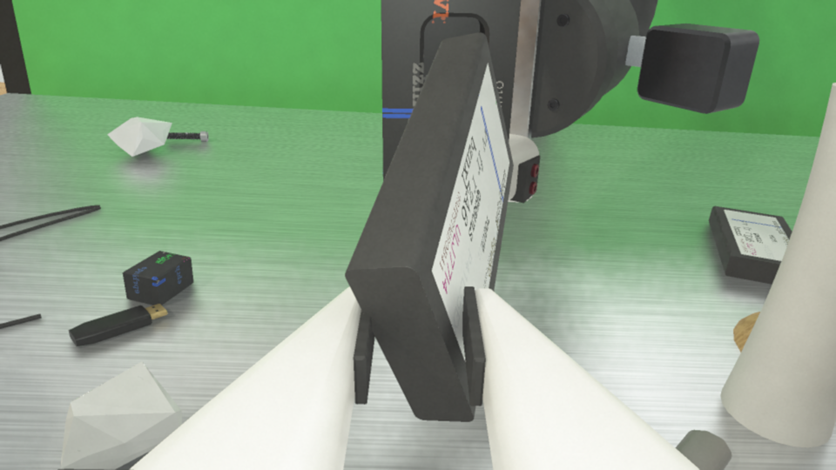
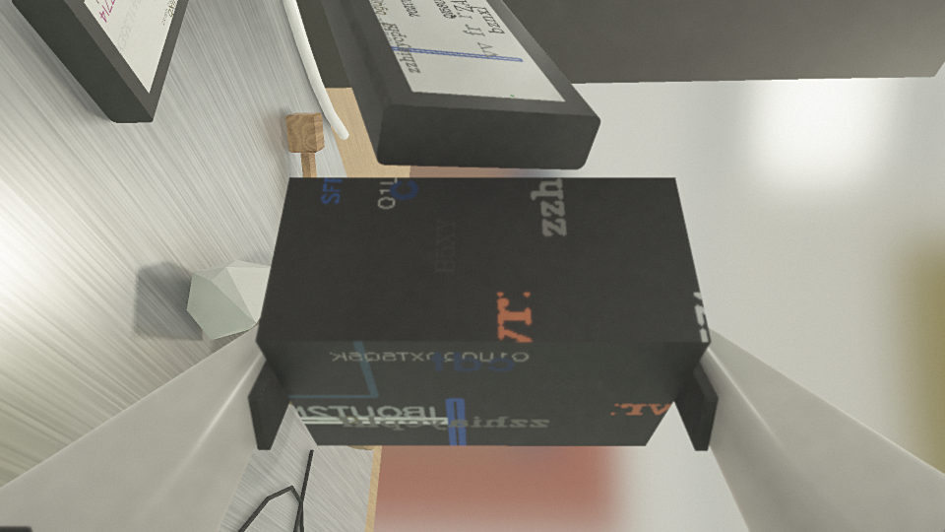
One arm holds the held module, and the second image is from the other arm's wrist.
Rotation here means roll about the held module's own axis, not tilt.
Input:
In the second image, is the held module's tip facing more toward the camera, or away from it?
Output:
toward
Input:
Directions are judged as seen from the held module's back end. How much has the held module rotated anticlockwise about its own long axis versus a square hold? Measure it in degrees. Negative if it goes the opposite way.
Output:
17
